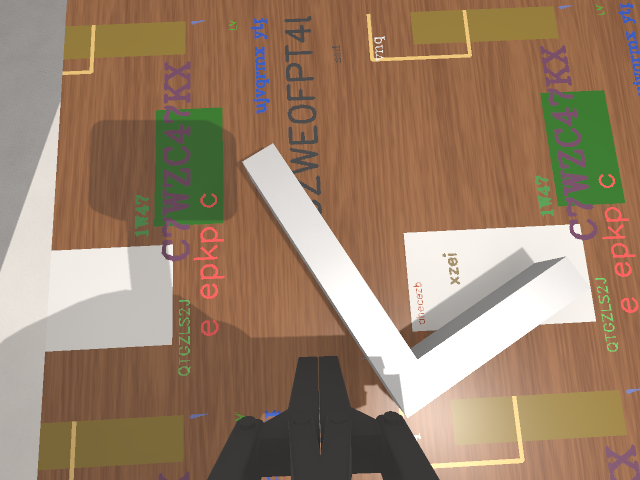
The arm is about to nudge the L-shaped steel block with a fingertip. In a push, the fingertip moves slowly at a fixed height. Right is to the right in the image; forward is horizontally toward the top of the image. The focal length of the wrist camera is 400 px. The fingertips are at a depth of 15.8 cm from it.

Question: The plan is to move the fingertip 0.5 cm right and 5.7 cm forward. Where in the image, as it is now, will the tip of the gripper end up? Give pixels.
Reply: (331, 230)

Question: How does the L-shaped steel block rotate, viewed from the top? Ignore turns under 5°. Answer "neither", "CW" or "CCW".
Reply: CW

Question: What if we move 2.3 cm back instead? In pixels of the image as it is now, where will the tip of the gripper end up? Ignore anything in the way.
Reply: (318, 431)

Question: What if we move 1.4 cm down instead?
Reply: (318, 365)
